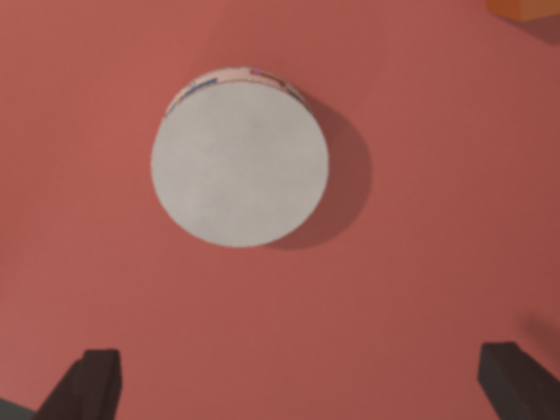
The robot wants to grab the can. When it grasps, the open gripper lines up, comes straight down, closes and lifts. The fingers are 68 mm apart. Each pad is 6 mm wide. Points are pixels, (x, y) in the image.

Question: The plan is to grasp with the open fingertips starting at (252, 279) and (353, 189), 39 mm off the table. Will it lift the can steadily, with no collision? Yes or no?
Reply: No
